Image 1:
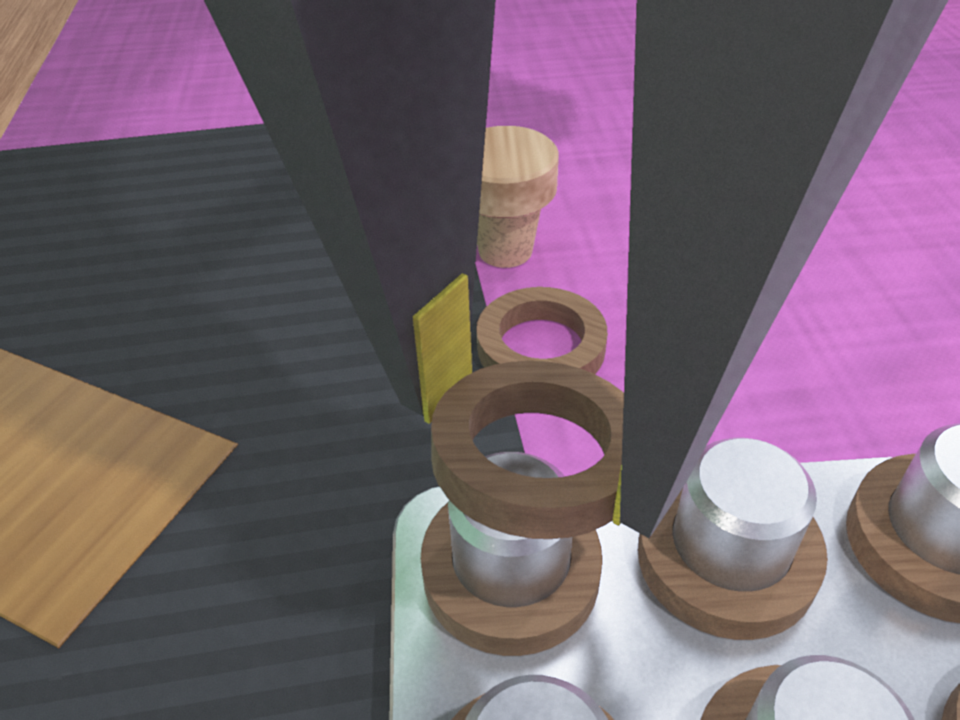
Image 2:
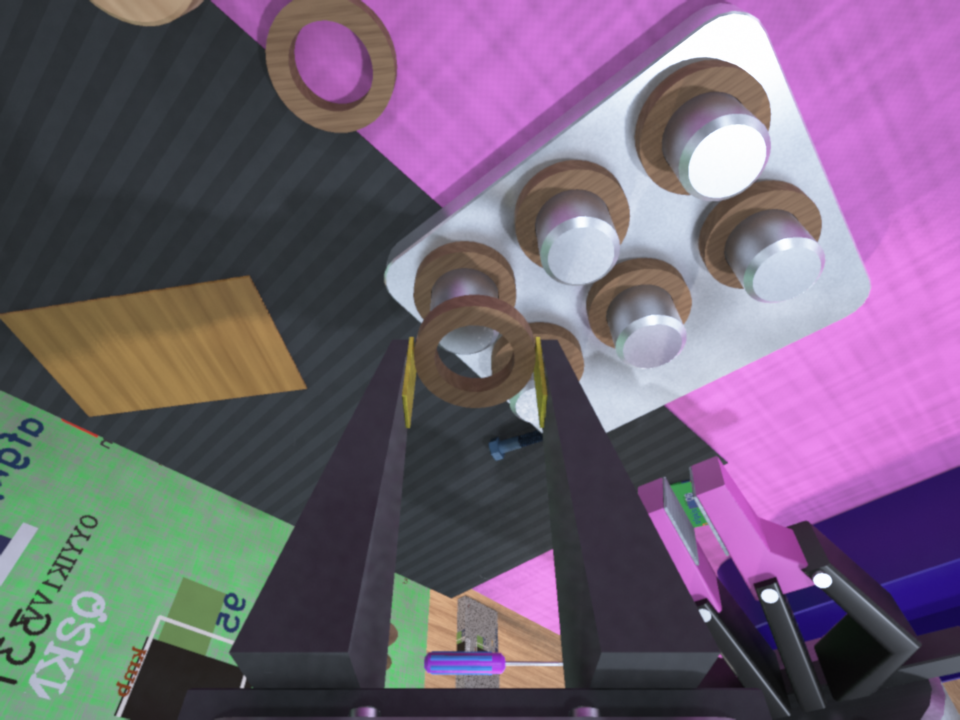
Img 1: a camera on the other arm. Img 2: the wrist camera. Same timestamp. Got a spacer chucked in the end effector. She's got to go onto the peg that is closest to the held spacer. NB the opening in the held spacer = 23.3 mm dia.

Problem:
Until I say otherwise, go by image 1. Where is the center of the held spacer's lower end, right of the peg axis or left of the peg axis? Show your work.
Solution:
Leading end at (536, 458), peg at (511, 494)
Gap along the axis ≈ 10.3 mm
Pushed straight on, it lands at (535, 494)
Its miss has a component of 23.8 px right
Scale that way ≈ 5.62 px/mm
Offset = 23.8 / 5.62 = 4.2 mm
So: right

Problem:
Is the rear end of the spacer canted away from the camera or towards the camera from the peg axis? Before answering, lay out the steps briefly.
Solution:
Leading end at (536, 458)
10 mm back along its center line: (541, 414)
If it were straight, that would be at (538, 419)
The difference has a component of 6.0 px away from the camera
At about 4.67 px/mm, that's 6.0 / 4.67 = 1.3 mm
Its rear end leans asin(1.3 / 10) = 7° that way, so its leading end points towards the camera
So: away

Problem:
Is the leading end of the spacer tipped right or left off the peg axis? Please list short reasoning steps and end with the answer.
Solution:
Leading end at (536, 458)
10 mm back along its center line: (541, 414)
If it were straight, that would be at (538, 419)
The difference has a component of 3.2 px right
At about 6.23 px/mm, that's 3.2 / 6.23 = 0.5 mm
Its rear end leans asin(0.5 / 10) = 3° that way, so its leading end points left
So: left
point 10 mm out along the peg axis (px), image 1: (511, 459)
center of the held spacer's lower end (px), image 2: (475, 346)
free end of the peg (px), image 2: (464, 331)
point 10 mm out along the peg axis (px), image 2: (463, 351)
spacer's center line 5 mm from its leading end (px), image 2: (474, 355)
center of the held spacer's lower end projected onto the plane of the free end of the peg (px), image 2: (475, 325)
